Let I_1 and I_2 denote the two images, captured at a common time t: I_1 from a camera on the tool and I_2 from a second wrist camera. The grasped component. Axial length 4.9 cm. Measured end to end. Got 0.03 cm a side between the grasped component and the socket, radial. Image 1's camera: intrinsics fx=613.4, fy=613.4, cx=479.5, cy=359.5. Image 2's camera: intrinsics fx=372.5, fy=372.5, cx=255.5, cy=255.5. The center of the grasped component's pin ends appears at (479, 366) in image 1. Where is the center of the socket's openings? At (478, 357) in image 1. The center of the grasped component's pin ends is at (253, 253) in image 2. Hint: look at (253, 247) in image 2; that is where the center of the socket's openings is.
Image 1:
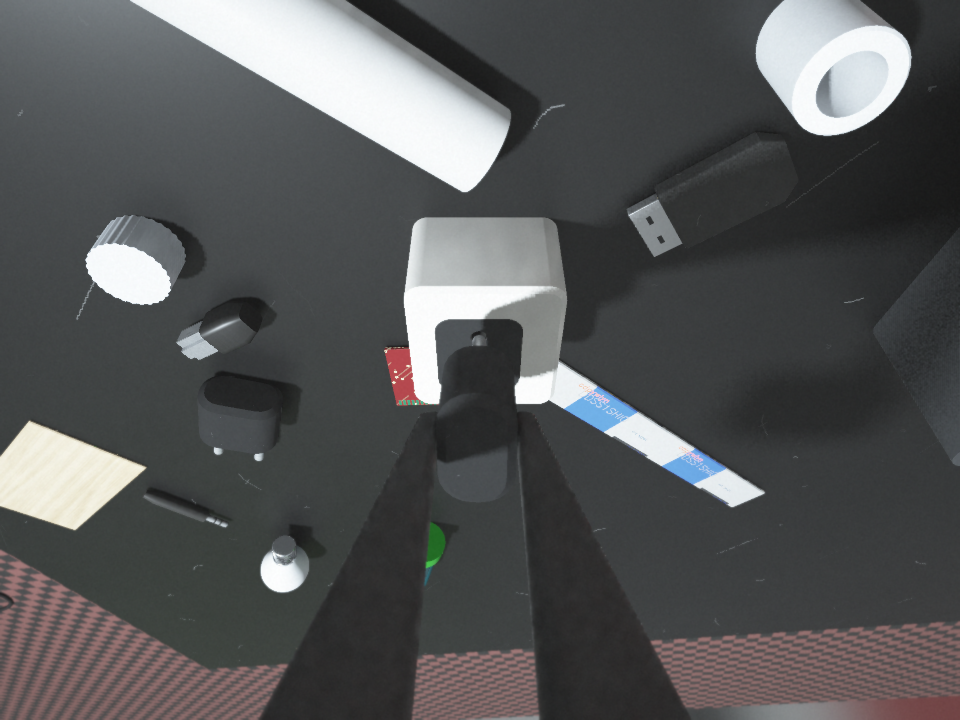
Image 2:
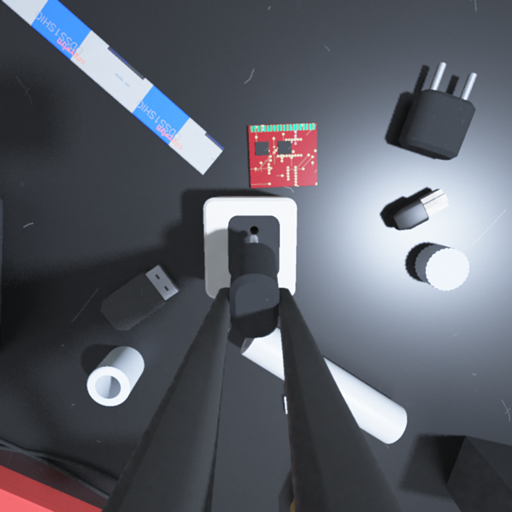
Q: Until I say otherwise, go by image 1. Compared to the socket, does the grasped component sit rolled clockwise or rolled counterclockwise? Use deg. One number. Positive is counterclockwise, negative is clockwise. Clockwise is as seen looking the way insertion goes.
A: 0.0
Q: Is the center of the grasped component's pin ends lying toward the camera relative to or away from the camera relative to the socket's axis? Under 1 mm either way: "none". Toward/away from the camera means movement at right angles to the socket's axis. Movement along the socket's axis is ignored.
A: Toward
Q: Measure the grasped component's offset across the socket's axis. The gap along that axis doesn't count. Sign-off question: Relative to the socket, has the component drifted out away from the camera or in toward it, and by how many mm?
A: In toward the camera, 2.4 mm
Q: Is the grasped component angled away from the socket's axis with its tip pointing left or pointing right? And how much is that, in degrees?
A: Right, 0.8°
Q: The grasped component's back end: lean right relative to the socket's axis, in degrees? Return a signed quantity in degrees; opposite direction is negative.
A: -0.8
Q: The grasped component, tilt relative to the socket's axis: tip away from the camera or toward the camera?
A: Away
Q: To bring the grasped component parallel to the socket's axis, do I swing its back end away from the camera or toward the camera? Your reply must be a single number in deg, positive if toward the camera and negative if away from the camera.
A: -19.8
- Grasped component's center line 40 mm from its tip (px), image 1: (477, 435)
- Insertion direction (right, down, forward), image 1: [0.00, -0.74, 0.68]
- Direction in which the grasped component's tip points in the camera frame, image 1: [0.01, -0.46, 0.89]
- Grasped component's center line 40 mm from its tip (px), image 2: (254, 298)
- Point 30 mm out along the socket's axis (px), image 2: (253, 257)
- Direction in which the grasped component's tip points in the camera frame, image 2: [-0.01, -0.50, 0.86]
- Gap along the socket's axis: 6.5 mm
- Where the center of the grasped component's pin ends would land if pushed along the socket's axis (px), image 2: (253, 251)
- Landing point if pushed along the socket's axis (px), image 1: (479, 352)
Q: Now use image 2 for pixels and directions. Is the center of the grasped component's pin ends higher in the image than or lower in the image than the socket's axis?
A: Lower
